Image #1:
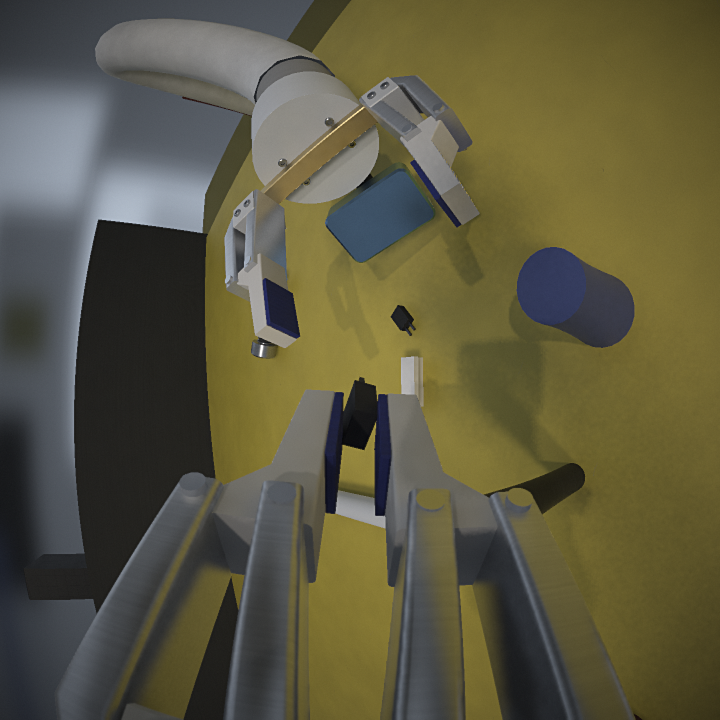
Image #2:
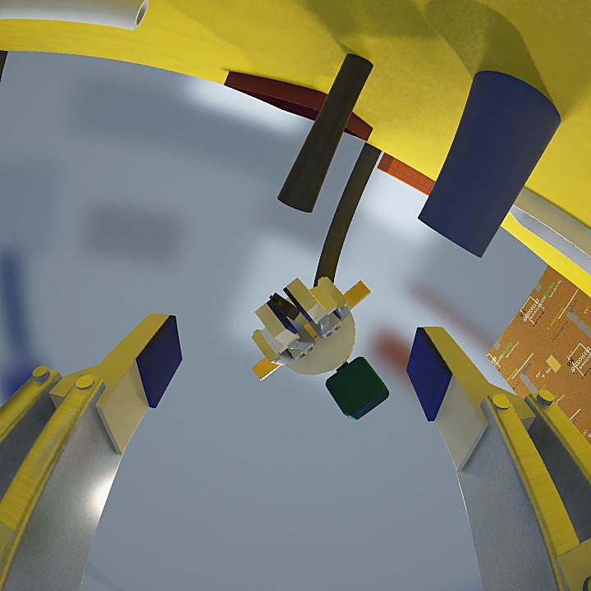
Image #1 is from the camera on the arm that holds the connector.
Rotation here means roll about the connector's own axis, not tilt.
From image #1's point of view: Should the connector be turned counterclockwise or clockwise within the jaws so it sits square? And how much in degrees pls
15.6° counterclockwise
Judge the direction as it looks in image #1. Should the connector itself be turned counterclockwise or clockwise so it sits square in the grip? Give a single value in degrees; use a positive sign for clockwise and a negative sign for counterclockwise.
-15.6
